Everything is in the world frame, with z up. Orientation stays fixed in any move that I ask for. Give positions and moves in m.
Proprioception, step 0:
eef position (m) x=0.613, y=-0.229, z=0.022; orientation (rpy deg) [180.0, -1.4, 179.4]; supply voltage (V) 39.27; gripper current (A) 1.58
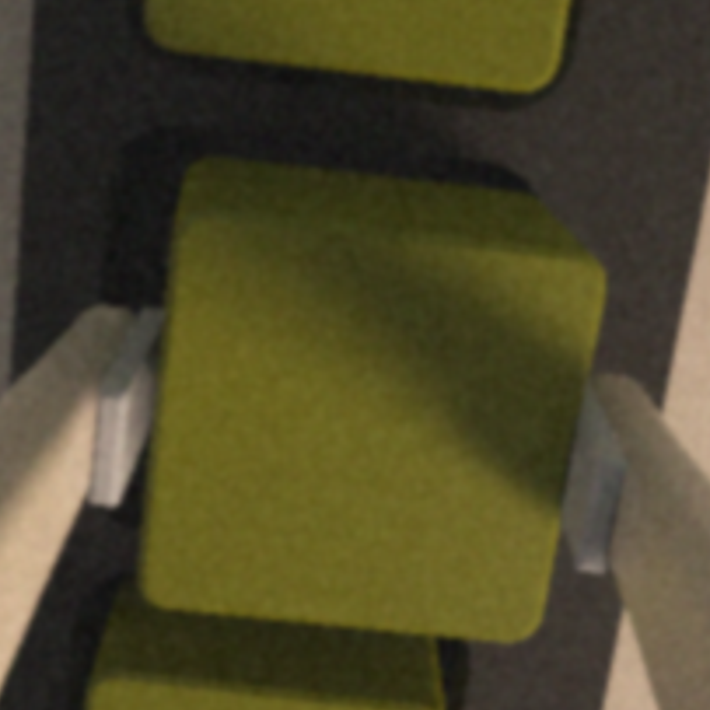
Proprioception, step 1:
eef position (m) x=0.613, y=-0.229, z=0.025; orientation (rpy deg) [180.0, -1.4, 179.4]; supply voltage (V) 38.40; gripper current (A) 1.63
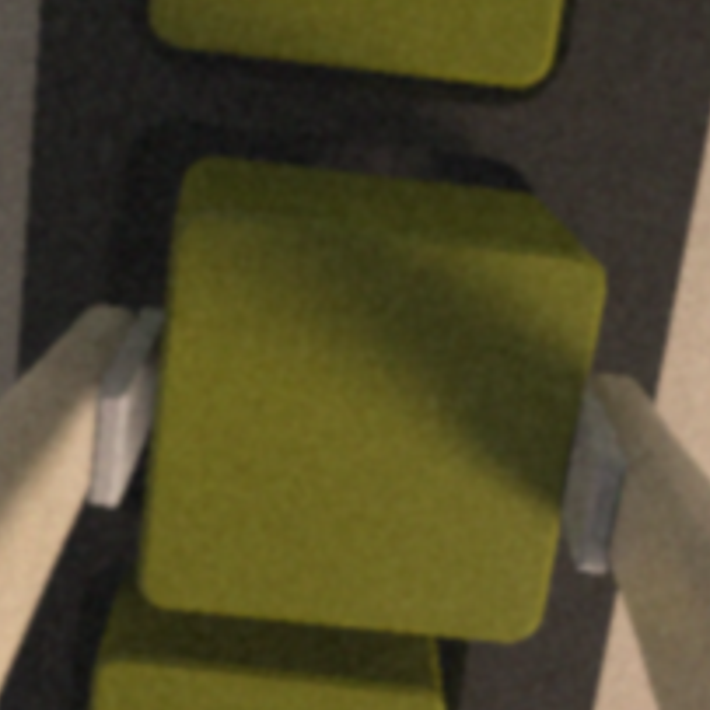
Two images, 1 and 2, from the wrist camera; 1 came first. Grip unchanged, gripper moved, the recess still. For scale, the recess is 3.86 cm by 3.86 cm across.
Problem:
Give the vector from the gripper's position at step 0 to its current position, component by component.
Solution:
x=0.000, y=0.000, z=0.003

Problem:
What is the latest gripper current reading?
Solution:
1.63 A
